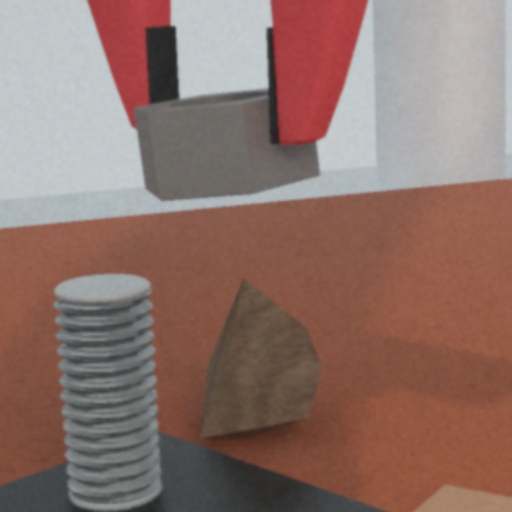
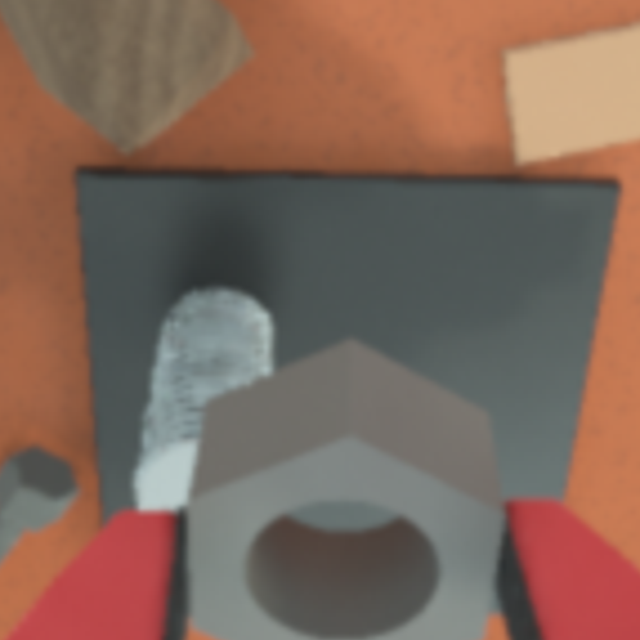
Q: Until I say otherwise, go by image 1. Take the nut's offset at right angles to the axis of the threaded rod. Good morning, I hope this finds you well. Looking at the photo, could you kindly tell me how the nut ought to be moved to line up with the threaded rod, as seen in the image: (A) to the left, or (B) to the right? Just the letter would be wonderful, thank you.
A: A

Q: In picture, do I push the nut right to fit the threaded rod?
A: No

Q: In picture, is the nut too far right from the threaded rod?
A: Yes

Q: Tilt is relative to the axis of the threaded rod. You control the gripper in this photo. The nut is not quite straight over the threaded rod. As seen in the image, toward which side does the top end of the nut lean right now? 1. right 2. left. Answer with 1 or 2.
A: 2

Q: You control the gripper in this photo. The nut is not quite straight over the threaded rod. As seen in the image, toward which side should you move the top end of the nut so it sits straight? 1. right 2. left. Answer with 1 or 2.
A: 1

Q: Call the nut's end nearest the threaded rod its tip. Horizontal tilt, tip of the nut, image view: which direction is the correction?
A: Left
